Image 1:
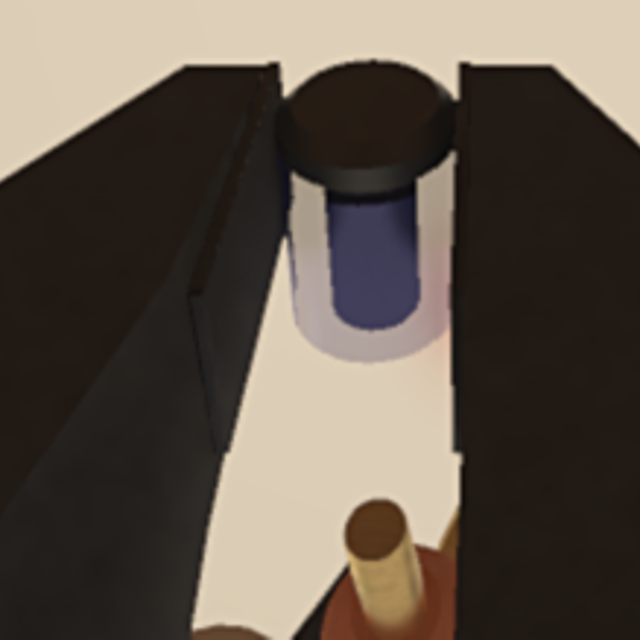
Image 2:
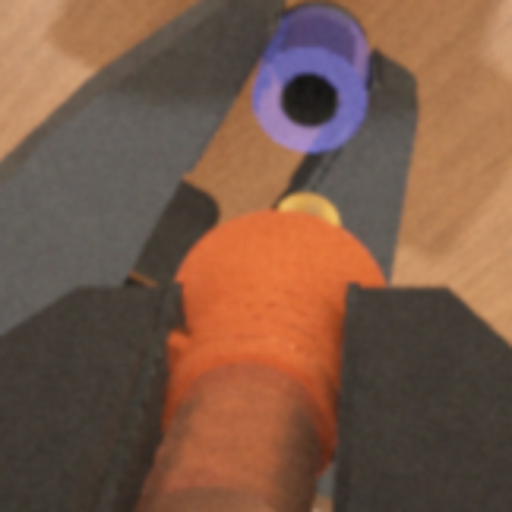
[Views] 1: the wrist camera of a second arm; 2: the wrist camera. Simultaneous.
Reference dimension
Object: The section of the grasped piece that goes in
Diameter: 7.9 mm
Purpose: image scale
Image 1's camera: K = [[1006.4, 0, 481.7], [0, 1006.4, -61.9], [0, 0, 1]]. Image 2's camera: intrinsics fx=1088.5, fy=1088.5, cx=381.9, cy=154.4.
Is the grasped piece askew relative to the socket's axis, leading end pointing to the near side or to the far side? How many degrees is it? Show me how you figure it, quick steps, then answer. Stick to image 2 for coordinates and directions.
If it were straight, the grasped piece would be seen about 30° from end-on
It's seen about 22° from end-on
Its rear end leans 30 - 22 = 8° to the near side, so its leading end points to the far side
=> 8° to the far side

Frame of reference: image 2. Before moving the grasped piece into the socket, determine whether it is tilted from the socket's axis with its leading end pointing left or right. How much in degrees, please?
3° right

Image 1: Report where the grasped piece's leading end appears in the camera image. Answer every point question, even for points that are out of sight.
(375, 528)

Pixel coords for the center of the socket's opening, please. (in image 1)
(376, 297)

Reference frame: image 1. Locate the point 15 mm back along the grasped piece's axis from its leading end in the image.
(393, 596)

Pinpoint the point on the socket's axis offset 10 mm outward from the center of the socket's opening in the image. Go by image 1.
(380, 369)

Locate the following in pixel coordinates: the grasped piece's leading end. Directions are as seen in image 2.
(306, 224)

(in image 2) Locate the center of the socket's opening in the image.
(309, 100)

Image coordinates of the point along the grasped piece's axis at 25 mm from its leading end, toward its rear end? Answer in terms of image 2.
(279, 320)

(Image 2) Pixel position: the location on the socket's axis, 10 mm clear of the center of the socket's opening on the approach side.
(304, 128)

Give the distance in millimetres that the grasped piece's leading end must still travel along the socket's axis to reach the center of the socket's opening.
36.8 mm

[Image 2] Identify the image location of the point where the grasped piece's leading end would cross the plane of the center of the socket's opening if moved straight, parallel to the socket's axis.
(322, 101)

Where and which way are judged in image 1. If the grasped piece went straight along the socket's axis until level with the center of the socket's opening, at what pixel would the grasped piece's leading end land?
(360, 290)

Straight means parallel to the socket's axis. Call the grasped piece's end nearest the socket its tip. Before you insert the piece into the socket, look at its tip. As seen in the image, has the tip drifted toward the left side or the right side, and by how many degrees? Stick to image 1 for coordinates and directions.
The left side, 7 degrees

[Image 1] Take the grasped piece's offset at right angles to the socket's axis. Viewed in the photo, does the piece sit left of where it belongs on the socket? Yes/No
Yes
